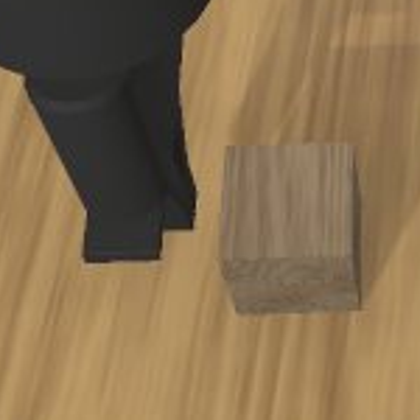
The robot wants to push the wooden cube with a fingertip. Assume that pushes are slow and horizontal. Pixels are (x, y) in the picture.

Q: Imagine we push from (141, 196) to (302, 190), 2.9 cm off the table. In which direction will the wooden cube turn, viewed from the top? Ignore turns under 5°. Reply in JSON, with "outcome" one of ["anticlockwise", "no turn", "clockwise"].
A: {"outcome": "clockwise"}
